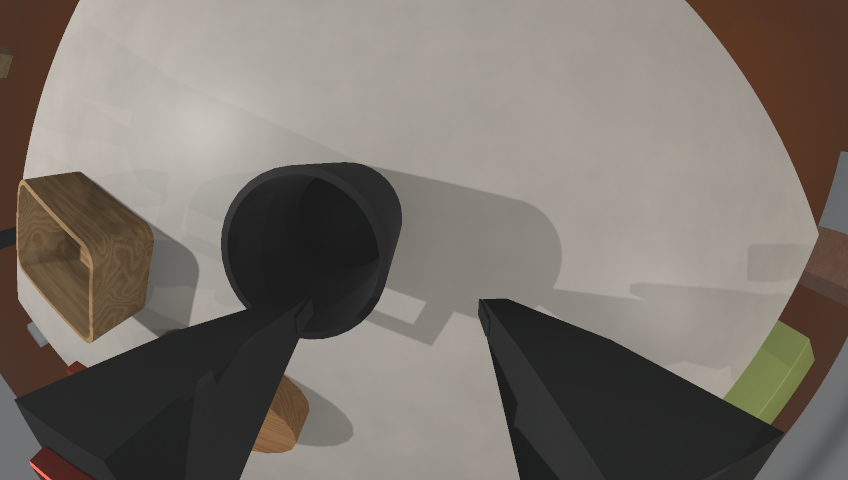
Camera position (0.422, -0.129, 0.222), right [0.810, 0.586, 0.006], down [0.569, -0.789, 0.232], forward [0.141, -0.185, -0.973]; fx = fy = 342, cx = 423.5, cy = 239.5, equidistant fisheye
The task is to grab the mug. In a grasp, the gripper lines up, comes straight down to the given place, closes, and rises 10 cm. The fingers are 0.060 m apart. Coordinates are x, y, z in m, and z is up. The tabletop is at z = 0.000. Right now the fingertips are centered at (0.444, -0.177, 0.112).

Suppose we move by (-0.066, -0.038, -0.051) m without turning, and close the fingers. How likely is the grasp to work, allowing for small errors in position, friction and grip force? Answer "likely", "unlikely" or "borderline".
likely

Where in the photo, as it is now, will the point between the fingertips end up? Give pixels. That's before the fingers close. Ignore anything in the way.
(259, 248)

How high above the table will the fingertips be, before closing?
0.060 m

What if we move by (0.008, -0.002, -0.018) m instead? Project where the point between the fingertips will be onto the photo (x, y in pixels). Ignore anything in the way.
(410, 303)

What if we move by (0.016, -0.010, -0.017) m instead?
(414, 328)

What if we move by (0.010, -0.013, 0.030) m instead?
(390, 397)

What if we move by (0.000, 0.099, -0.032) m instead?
(534, 95)
